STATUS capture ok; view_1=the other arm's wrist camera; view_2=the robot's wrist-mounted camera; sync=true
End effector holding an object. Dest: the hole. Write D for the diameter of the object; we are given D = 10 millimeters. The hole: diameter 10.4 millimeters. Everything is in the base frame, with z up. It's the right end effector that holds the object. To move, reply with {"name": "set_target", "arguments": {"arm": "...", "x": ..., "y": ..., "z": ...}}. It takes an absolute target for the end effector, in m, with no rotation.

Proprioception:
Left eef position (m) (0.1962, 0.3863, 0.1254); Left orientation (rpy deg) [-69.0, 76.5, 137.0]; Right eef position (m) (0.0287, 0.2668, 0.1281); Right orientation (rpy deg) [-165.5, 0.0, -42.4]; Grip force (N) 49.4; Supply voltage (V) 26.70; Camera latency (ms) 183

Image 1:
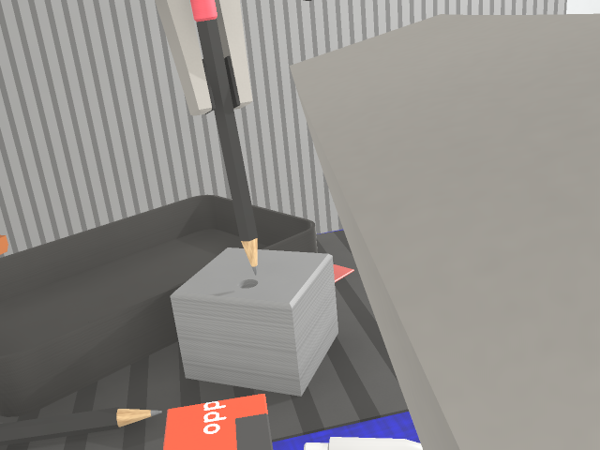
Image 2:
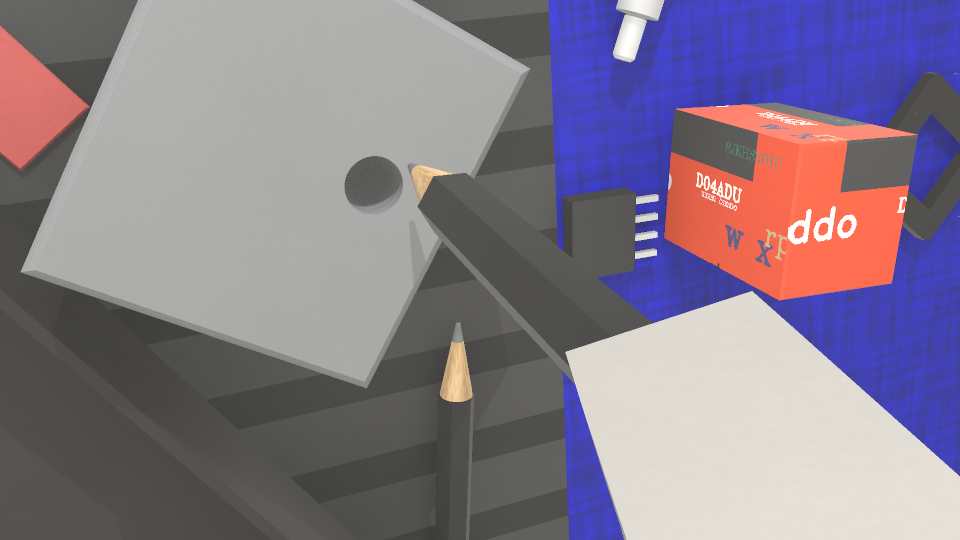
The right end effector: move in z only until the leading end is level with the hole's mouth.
{"name": "set_target", "arguments": {"arm": "right", "x": 0.0287, "y": 0.2668, "z": 0.1215}}
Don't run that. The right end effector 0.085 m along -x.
{"name": "set_target", "arguments": {"arm": "right", "x": -0.0563, "y": 0.2668, "z": 0.1281}}
